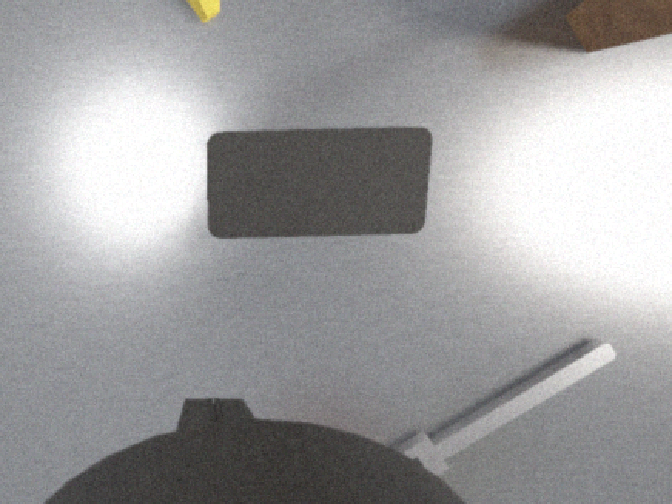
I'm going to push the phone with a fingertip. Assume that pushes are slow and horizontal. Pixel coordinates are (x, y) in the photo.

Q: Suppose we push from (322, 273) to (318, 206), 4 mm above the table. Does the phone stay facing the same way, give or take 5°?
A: Yes.
